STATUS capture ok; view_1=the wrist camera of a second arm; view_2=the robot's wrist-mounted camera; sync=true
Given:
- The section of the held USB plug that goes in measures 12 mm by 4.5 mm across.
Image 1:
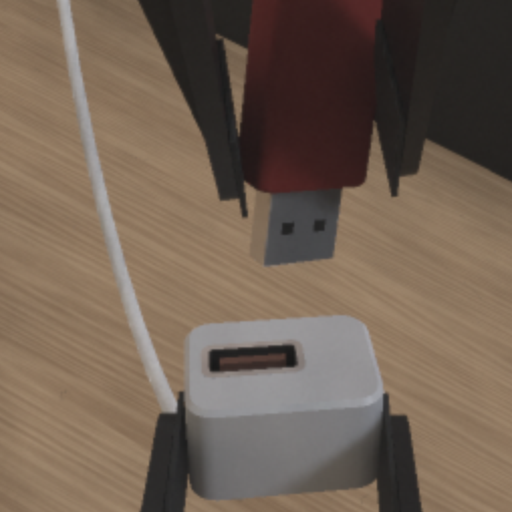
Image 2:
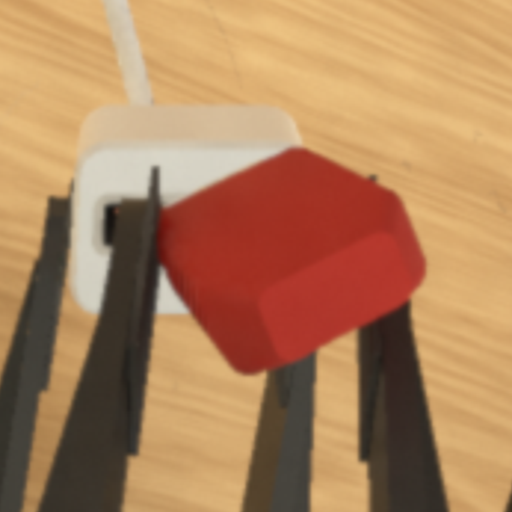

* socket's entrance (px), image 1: (252, 358)
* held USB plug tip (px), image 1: (291, 257)
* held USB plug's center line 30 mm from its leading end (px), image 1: (315, 57)
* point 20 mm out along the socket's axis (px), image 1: (250, 241)
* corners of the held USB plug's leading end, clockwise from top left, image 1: (248, 256), (318, 248), (334, 259), (262, 268)
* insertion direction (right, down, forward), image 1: [-0.01, 0.90, 0.44]
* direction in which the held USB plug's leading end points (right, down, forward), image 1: [-0.12, 0.96, 0.26]
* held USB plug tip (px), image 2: (220, 200)
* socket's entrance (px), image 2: (157, 224)
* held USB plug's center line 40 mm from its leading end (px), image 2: (312, 275)
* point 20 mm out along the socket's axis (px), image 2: (160, 293)
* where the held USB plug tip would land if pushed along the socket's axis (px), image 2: (214, 164)
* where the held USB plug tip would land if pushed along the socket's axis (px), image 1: (291, 325)
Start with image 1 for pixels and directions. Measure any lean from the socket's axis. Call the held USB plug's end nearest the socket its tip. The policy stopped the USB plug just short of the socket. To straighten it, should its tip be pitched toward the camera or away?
Its tip should be pitched away from the camera.
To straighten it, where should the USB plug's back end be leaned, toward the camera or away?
It should be leaned toward the camera.
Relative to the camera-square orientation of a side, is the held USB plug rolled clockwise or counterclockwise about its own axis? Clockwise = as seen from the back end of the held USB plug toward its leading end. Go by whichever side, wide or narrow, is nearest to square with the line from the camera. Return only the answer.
counterclockwise
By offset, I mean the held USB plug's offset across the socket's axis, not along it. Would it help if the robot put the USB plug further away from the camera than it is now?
No
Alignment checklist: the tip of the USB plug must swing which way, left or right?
right
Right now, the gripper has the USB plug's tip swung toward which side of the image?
Left
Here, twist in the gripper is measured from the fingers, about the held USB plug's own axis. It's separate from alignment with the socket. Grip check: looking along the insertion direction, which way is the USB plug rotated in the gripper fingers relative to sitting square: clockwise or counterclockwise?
Counterclockwise
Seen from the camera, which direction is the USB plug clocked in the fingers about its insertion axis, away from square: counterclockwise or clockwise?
counterclockwise
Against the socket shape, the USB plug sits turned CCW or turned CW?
CCW
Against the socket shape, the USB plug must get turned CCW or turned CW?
CW
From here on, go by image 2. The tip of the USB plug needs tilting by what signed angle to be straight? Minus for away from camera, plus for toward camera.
+9°
